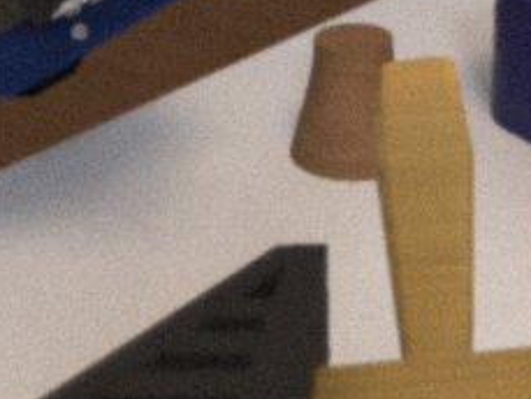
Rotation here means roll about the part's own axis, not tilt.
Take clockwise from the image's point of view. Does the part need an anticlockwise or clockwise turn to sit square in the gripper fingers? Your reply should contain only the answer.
clockwise

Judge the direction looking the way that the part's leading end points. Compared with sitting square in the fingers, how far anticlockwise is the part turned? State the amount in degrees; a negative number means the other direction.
6
